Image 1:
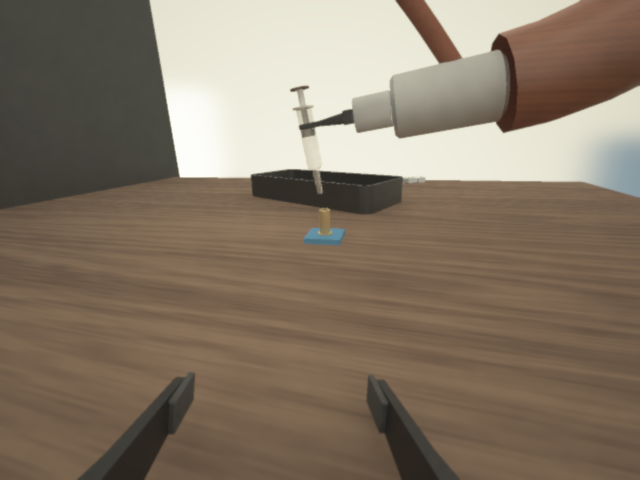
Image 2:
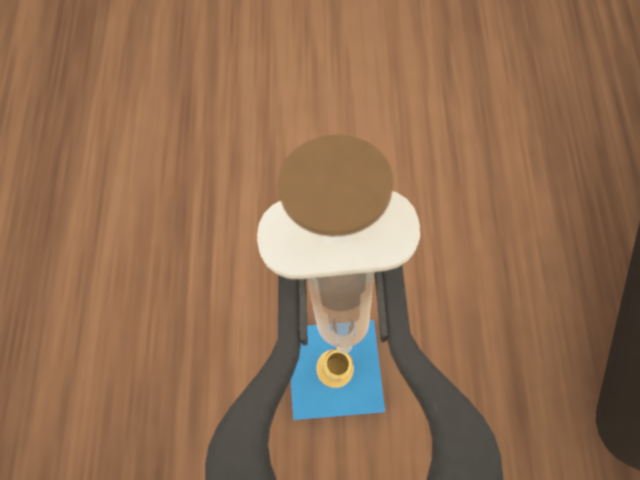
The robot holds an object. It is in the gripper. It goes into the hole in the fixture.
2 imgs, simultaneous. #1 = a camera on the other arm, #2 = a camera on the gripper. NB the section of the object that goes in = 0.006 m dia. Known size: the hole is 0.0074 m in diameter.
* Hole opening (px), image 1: (324, 209)
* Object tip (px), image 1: (320, 193)
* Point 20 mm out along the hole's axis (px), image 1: (324, 188)
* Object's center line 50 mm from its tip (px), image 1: (309, 137)
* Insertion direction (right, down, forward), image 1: [0.03, 0.95, 0.31]
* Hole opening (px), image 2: (337, 363)
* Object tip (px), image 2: (344, 345)
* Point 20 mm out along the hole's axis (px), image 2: (341, 358)
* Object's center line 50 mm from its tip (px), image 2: (340, 285)
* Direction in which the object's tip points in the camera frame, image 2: [0.08, 0.45, 0.89]
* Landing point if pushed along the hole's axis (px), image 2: (341, 350)
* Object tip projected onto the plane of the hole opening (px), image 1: (320, 209)
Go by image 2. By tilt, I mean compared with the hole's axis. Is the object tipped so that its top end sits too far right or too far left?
left
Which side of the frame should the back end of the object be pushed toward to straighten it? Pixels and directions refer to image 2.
Right
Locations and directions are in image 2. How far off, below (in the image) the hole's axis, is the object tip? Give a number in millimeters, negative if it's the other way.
-4.2
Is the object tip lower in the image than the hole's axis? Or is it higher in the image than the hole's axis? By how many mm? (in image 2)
Higher, 4.2 mm
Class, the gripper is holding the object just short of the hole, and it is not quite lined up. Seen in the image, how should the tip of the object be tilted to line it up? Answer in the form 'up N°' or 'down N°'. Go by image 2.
up 8°
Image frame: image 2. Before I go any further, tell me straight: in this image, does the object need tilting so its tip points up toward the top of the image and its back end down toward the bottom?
Yes
